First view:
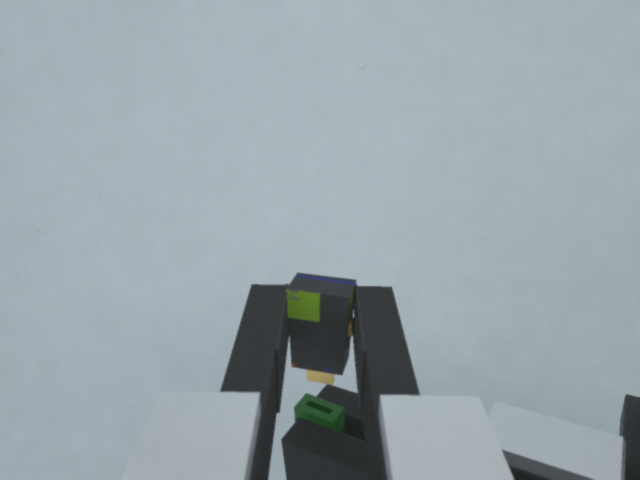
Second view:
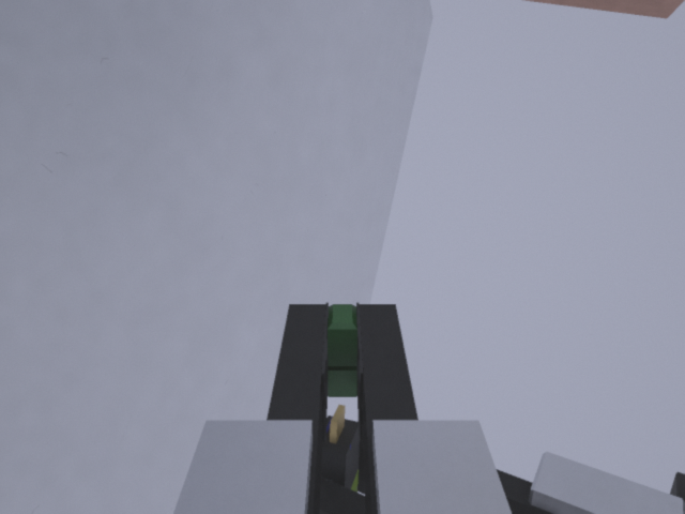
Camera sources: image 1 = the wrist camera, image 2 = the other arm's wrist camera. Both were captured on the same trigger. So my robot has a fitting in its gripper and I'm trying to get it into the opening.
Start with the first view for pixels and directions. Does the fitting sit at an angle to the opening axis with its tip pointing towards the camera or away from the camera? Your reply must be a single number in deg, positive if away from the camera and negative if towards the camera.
-3
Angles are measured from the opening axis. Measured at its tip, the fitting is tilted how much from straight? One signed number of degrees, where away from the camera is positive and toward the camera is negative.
-3°
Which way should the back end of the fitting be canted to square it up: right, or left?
It should be canted left.
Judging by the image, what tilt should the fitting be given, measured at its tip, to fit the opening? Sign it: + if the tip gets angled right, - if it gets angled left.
2°
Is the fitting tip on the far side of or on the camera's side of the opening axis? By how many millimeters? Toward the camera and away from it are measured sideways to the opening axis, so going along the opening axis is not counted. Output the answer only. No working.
1 mm to the far side
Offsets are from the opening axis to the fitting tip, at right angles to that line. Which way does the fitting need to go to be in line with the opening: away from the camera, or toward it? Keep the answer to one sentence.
It needs to go toward the camera.
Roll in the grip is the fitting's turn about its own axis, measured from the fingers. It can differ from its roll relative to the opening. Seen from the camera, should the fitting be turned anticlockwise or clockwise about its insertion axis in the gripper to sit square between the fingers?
Anticlockwise
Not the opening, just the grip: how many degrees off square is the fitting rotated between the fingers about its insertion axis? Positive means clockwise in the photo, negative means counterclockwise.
14°
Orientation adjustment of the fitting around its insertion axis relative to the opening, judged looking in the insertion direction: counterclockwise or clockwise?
clockwise
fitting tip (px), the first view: (320, 381)
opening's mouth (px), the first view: (319, 407)
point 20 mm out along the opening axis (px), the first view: (317, 362)
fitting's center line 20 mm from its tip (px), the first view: (321, 332)
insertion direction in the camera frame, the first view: [0.02, 0.91, 0.42]
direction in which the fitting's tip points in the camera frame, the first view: [-0.01, 0.93, 0.38]
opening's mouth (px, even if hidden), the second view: (342, 382)
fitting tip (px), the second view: (338, 412)
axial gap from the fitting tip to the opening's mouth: 11 mm
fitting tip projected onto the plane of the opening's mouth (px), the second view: (338, 382)
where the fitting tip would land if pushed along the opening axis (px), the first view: (321, 404)
